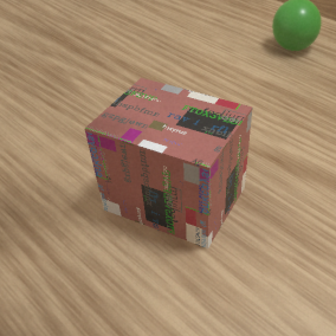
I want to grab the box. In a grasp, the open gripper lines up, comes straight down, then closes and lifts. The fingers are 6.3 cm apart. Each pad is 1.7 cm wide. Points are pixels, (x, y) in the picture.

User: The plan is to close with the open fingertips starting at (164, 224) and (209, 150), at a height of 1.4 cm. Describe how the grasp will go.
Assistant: It's held firmly, and lifts cleanly.
